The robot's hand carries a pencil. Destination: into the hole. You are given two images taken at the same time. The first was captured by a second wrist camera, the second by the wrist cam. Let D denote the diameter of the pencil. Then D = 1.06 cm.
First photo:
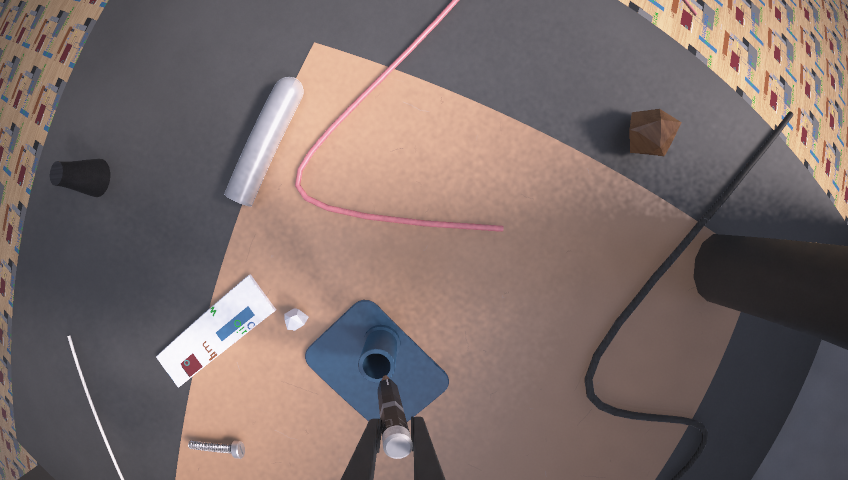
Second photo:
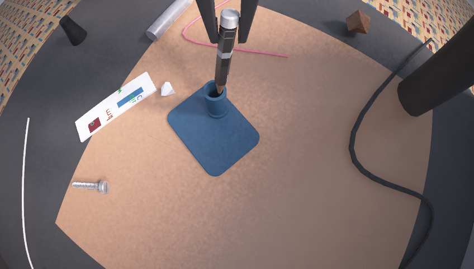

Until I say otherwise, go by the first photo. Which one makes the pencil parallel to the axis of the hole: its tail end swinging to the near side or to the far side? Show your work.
Leading end at (385, 375)
50 mm back along its center line: (390, 407)
If it were straight, that would be at (378, 417)
The difference has a component of 11.8 px to the near side
At about 1.87 px/mm, that's 11.8 / 1.87 = 6.3 mm
Its tail end leans asin(6.3 / 50) = 7° that way, so its leading end points to the far side
=> far side
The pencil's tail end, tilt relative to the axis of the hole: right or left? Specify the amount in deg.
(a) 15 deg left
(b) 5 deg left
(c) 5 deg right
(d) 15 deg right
c
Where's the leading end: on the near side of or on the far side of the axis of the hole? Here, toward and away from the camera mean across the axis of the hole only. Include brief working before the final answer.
The first photo: leading end at (385, 375), hole at (376, 366)
The second photo: leading end at (219, 95), hole at (214, 89)
Let g be the gap along the axis, d the offset away from the first photo's camera, and s the offset to the right in the first photo
s ≈ 5.7 mm
In the first photo it looks 4.1 mm out along the axis: 0.39 g + 0.92 d - 0.03 s = 4.1
In the second photo it looks -5.6 mm out along the axis: 0.46 g - 0.81 d - 0.37 s = -5.6
Solving: g = 0.3 mm, d = 4.5 mm
=> far side
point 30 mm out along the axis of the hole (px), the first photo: (371, 388)
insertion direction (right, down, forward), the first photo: [-0.02, -0.05, 1.00]
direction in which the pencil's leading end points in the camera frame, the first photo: [-0.13, 0.06, 0.99]
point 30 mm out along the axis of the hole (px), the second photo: (211, 72)
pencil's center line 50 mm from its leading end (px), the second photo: (223, 58)
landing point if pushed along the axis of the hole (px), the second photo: (219, 95)
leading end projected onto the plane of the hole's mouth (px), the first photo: (385, 375)
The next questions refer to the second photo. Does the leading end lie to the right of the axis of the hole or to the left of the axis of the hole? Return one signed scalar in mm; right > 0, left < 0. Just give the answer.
3.4
